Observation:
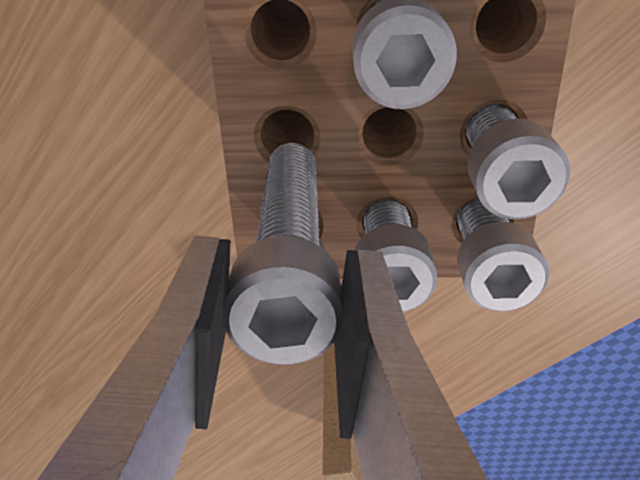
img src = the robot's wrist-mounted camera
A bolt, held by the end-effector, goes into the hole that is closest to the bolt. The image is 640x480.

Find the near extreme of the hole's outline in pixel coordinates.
(291, 112)

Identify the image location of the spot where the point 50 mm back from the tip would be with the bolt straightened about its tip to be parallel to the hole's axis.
(280, 247)

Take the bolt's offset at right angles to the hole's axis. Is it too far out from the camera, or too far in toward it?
Too far out from the camera, 8.0 mm.

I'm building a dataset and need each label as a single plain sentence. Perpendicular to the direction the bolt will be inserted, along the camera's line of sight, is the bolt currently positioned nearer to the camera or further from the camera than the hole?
It is positioned further from the camera.

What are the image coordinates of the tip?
(292, 164)

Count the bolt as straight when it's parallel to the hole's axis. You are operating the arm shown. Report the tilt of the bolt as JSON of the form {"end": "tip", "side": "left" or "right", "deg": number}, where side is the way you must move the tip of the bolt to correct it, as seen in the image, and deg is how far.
{"end": "tip", "side": "right", "deg": 1.7}

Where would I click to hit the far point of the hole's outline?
(283, 162)

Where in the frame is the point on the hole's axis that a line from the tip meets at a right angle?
(286, 140)

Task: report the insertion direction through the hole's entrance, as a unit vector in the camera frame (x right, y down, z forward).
[0.02, -0.53, 0.85]

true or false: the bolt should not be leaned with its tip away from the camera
true

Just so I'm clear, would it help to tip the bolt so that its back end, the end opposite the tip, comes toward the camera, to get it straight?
No

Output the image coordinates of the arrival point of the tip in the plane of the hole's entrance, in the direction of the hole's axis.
(292, 161)

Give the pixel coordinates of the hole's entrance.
(287, 137)

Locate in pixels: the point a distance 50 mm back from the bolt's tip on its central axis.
(287, 240)

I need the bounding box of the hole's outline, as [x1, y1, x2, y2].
[259, 111, 314, 162]
